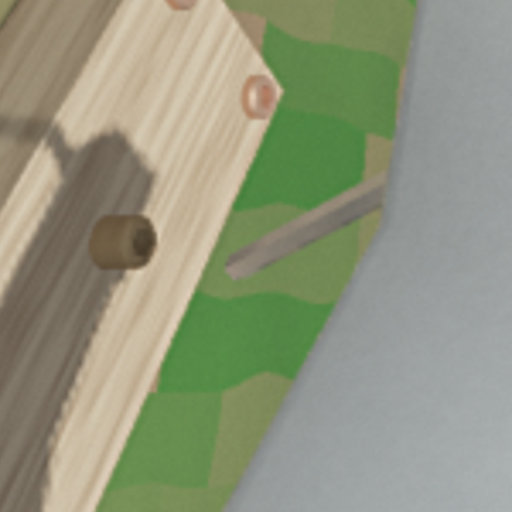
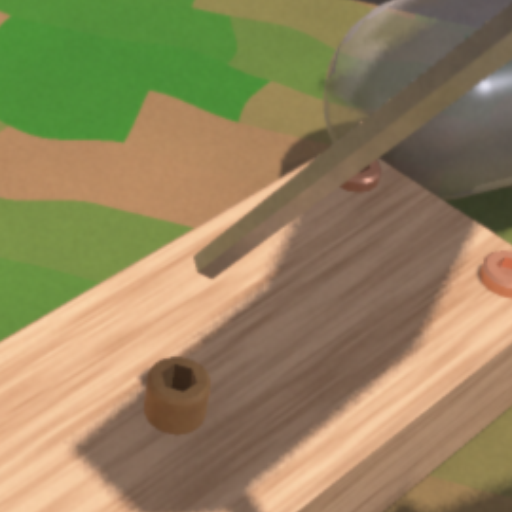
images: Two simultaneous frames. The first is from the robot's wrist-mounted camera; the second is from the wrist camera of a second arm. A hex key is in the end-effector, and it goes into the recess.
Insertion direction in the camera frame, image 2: [-0.04, 0.74, 0.67]
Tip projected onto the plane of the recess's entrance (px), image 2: (193, 361)
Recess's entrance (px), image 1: (142, 242)
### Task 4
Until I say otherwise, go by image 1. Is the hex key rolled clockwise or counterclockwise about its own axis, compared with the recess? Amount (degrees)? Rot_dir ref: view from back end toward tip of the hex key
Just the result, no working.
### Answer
Counterclockwise, 6.7°
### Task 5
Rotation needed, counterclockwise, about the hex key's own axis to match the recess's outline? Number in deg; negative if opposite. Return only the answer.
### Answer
-6.7
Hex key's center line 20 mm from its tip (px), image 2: (326, 172)
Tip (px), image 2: (207, 264)
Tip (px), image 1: (236, 267)
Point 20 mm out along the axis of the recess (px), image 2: (200, 215)
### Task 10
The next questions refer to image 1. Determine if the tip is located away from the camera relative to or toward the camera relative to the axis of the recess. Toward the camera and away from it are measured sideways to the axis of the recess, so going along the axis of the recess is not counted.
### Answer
Toward
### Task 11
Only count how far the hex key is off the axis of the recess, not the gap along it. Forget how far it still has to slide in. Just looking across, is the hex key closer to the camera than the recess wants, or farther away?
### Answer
closer
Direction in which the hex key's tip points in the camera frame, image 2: [-0.36, 0.37, 0.86]
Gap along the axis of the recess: 12.6 mm
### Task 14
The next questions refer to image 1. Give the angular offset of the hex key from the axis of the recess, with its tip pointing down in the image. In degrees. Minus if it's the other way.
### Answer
16.3
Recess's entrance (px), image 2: (179, 377)
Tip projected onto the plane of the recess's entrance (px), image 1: (135, 265)
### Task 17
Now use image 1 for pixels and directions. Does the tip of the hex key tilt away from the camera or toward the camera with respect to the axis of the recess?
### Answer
Away
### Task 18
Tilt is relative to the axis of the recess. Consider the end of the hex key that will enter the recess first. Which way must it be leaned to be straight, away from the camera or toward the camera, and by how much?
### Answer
Toward the camera, 26.1°
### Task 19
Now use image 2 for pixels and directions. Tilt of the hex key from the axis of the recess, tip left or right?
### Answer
Left
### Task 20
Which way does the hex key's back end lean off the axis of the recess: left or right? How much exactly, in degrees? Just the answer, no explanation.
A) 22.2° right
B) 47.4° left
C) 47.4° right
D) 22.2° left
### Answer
A
